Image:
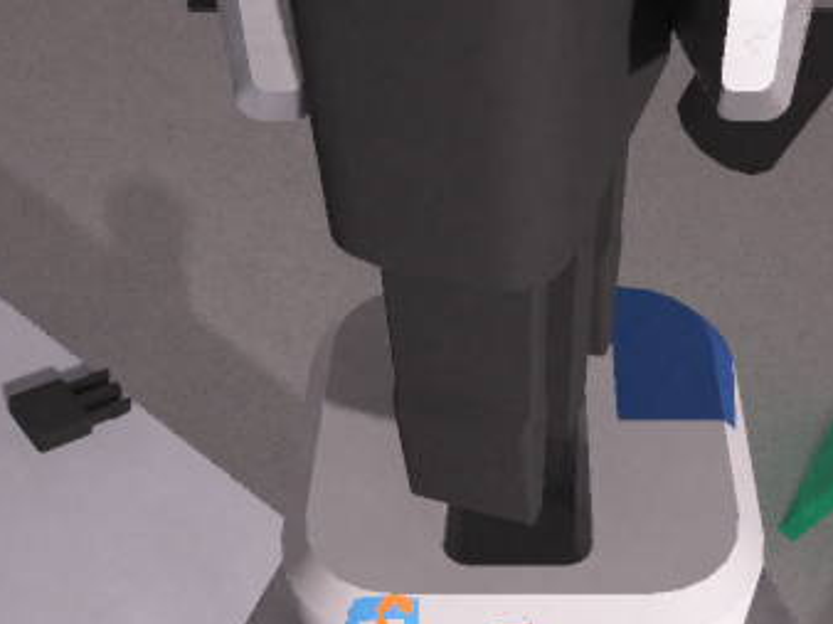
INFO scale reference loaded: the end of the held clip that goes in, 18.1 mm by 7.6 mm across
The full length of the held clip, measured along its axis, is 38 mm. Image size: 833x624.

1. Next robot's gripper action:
Twist the held clip 19 degrees anticlockwise, as seen from its rear end. Then push it straight in.
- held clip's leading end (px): (516, 412)
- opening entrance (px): (518, 441)
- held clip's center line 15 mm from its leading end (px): (515, 191)
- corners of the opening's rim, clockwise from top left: (453, 337), (583, 337), (594, 566), (440, 566)
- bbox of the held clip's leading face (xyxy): [408, 315, 612, 526]
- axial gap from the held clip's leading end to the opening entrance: 2 mm
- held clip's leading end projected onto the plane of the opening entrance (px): (516, 437)
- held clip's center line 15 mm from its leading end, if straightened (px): (515, 191)
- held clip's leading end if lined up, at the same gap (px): (517, 416)
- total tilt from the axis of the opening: 0 degrees
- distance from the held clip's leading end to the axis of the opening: 0 mm
